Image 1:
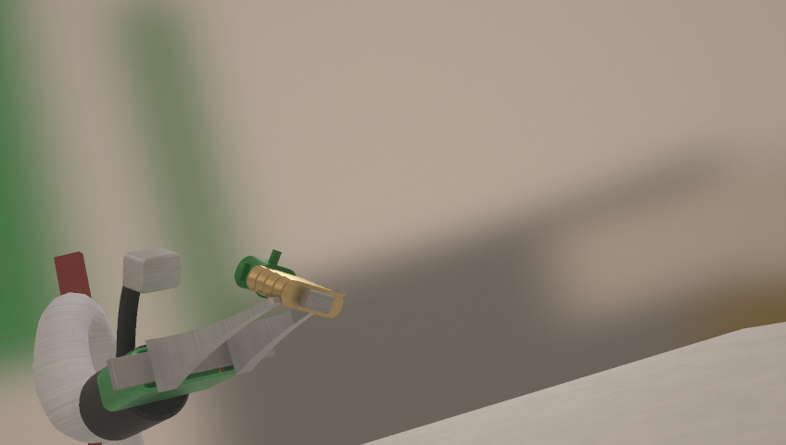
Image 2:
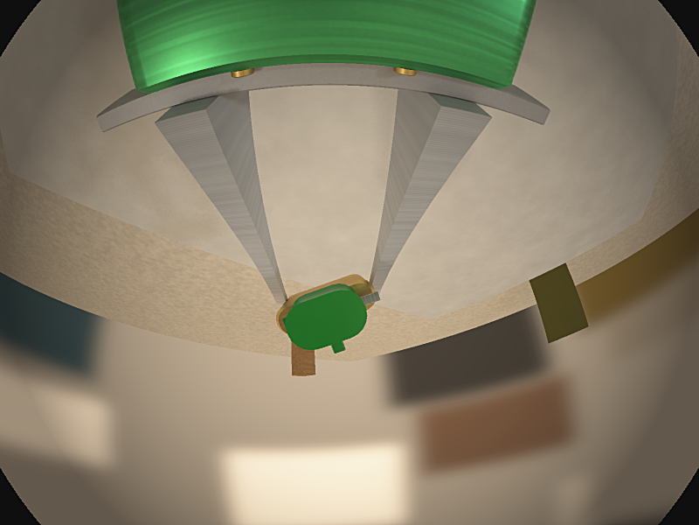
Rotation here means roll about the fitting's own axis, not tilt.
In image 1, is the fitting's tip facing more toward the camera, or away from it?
toward

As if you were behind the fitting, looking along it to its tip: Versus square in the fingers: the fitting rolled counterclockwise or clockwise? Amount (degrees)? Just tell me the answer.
17° counterclockwise
